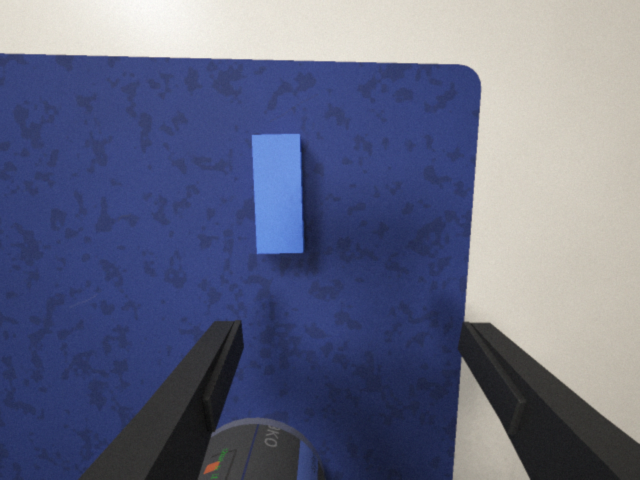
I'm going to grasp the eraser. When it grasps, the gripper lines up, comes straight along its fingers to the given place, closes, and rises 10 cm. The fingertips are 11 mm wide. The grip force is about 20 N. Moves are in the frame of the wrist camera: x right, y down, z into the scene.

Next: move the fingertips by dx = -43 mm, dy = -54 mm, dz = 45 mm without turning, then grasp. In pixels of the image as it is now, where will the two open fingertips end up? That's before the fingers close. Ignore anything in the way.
(175, 191) and (324, 192)

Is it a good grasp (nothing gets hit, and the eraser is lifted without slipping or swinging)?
Yes
